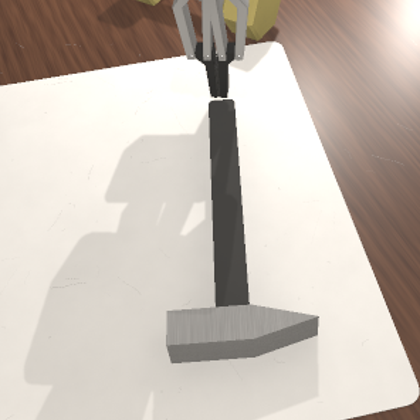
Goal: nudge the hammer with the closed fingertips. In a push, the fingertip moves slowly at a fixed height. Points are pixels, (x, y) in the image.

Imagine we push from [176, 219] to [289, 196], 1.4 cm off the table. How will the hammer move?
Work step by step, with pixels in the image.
In the image, it goes mostly right.
The center of mass is at [228, 313].
The push's line passes above the center of mass.
Pushing right, above the center of mass, turns it clockwise.
Answer: It slides, and turns clockwise by about 35° (seen from above).
